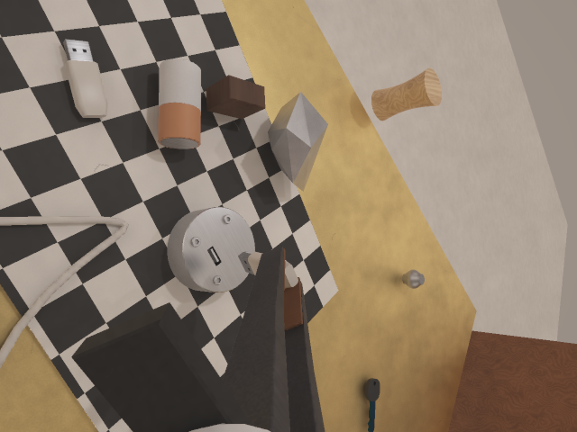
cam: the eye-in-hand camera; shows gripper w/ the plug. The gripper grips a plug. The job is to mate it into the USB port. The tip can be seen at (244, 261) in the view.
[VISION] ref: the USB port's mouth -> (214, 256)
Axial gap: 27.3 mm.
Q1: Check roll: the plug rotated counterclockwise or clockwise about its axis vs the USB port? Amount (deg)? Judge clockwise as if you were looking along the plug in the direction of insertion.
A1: Counterclockwise, 2 deg

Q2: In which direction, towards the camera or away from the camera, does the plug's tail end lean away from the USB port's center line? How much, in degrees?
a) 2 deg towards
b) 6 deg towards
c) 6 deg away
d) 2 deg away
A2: a

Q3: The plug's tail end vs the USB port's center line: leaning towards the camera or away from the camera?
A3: Towards

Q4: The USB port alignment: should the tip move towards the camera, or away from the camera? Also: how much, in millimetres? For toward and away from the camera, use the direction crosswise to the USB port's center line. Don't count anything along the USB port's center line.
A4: Towards, 3 mm

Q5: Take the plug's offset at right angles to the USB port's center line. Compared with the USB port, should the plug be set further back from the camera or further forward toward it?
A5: Further forward
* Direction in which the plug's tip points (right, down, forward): [-0.66, -0.08, 0.75]
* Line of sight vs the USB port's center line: 33 deg
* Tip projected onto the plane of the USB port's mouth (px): (218, 261)
